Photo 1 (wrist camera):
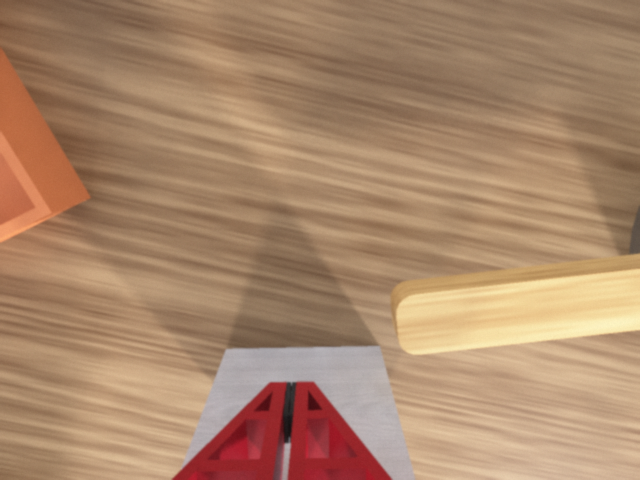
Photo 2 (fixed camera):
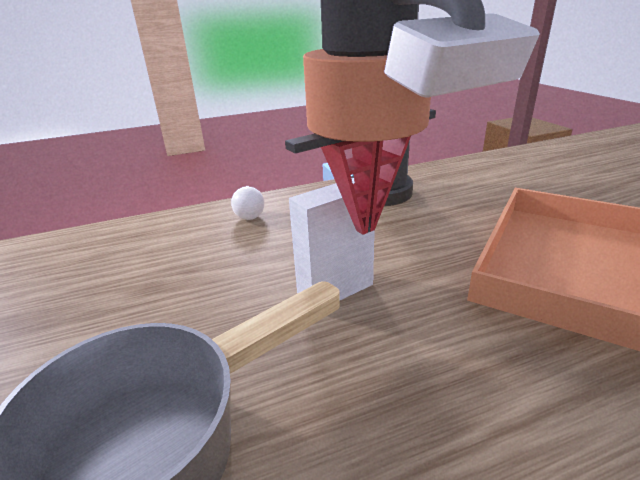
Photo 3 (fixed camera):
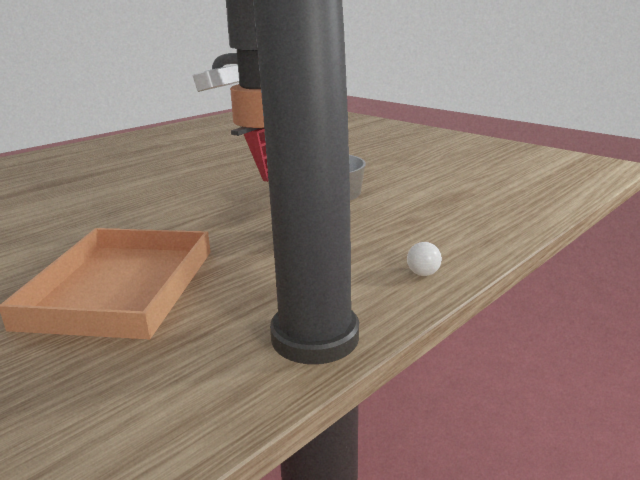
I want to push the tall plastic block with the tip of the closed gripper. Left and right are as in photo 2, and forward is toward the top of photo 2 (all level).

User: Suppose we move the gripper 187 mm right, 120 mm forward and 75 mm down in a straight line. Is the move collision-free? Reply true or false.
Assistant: false
